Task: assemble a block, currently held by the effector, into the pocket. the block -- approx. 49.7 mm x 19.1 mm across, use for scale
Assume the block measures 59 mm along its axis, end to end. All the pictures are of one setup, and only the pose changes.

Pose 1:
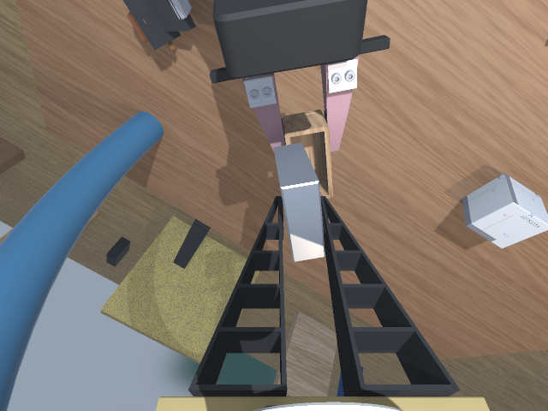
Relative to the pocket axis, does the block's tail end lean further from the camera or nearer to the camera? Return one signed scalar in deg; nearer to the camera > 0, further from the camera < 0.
+7.1
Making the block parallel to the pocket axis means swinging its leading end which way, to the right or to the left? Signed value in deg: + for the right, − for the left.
+3.7
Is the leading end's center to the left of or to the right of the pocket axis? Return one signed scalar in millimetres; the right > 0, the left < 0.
-14.4
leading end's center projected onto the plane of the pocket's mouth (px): [291, 171]

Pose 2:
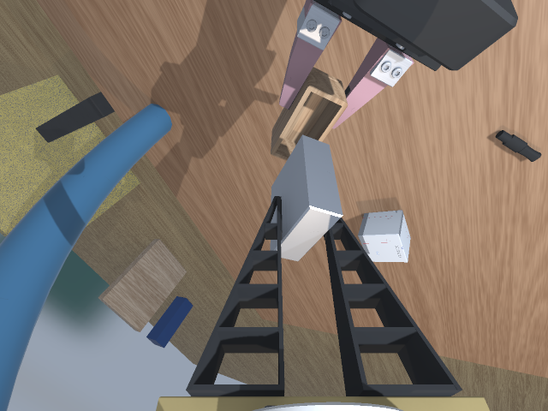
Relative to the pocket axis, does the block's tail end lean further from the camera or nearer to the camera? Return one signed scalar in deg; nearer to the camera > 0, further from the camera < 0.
-0.5
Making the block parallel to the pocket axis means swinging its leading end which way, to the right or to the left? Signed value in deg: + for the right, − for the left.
+1.6
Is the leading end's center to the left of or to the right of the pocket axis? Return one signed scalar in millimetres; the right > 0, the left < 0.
-6.7
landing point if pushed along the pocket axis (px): [297, 146]

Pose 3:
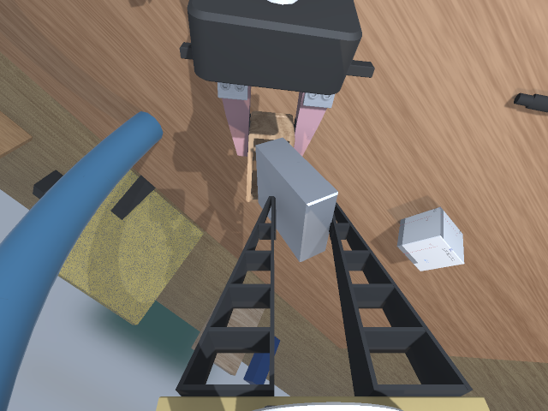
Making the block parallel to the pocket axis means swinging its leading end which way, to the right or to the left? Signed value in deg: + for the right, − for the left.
+28.0
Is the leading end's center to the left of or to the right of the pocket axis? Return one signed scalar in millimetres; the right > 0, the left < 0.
+0.5
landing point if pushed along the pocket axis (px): [269, 168]

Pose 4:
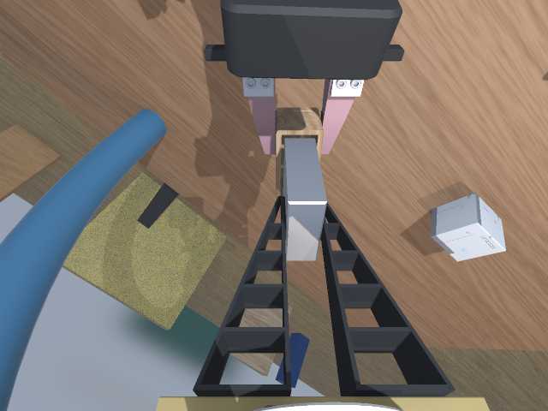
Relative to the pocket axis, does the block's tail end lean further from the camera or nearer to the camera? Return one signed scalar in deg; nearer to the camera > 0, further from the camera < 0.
0.0
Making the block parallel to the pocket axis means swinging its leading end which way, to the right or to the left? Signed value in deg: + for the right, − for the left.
0.0
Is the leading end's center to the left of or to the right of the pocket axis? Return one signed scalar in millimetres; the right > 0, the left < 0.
0.0
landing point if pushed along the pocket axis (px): [297, 169]

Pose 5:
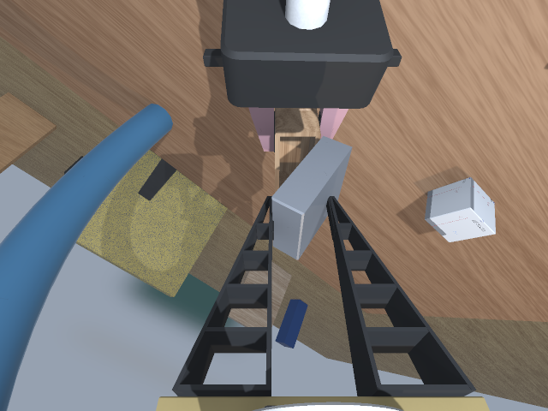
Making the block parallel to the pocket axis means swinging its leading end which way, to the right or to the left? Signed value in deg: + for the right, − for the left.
-32.8
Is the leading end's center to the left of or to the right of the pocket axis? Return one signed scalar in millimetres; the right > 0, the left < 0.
+24.6
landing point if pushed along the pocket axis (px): [329, 158]

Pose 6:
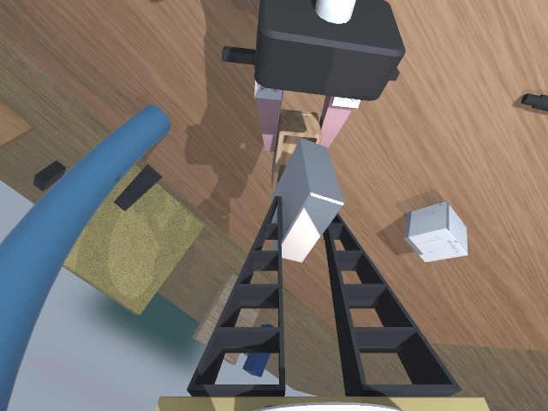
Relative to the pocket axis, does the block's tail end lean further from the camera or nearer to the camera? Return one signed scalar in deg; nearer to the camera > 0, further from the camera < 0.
+5.8
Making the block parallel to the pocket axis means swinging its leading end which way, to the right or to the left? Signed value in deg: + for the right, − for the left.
+1.6
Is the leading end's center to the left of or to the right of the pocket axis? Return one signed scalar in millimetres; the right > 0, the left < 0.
+2.0
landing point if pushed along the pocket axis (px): [296, 158]

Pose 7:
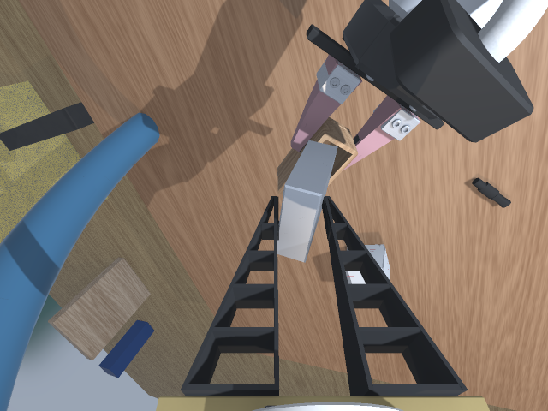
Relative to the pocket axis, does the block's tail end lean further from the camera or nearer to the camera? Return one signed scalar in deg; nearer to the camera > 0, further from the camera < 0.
+12.6
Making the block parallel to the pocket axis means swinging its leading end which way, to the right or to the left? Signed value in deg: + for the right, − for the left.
-15.3
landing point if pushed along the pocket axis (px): [315, 169]

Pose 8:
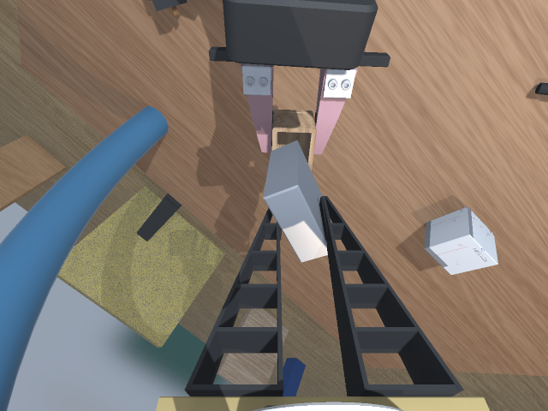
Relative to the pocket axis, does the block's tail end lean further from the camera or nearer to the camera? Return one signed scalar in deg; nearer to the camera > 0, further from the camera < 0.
+6.0
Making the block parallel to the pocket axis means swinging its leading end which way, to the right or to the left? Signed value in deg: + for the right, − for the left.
-1.6
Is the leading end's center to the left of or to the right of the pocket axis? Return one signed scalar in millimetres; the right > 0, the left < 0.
+4.6
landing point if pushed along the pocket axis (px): [298, 166]
